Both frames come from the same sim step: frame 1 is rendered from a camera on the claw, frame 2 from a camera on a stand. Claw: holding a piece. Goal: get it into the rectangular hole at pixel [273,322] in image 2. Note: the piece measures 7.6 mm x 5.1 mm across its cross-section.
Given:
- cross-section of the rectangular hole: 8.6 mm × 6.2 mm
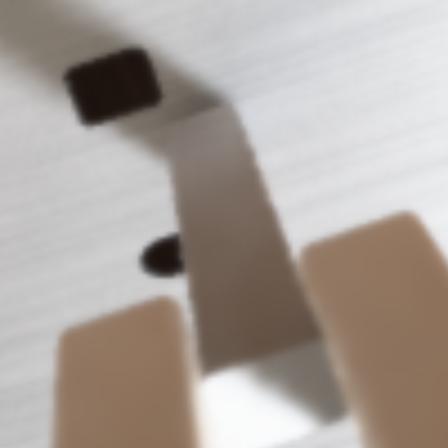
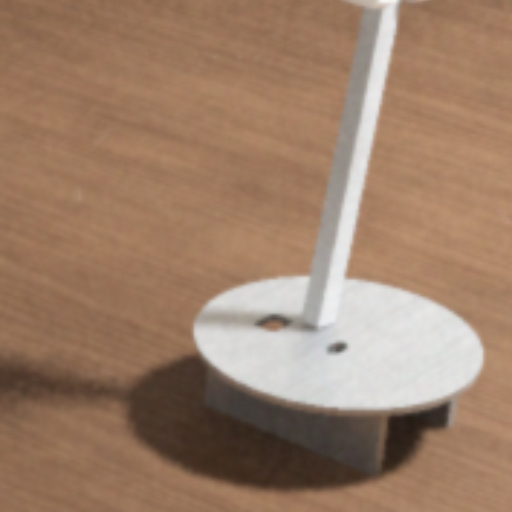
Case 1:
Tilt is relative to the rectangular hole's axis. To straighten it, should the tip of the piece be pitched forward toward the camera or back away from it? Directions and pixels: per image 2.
The tip should be pitched back away from the camera.
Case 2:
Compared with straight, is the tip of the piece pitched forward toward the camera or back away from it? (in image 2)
The tip is pitched forward toward the camera.
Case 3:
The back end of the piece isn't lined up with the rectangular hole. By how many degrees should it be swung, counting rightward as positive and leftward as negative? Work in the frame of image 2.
-5°
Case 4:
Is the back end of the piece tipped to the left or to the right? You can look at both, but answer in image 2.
right
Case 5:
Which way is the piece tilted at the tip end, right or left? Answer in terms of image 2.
Left
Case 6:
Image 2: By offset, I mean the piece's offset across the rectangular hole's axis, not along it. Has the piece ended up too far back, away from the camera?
Yes
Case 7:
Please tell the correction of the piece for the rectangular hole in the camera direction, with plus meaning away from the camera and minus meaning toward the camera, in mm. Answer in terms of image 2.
-1.9 mm
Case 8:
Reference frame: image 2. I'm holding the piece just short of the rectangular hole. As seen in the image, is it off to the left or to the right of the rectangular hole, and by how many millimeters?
To the right, 10.0 mm
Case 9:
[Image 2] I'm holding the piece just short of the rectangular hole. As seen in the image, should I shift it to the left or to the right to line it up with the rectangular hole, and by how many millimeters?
To the left, 10.0 mm
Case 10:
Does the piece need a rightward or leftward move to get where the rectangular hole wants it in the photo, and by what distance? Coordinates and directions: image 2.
Leftward, 10.0 mm
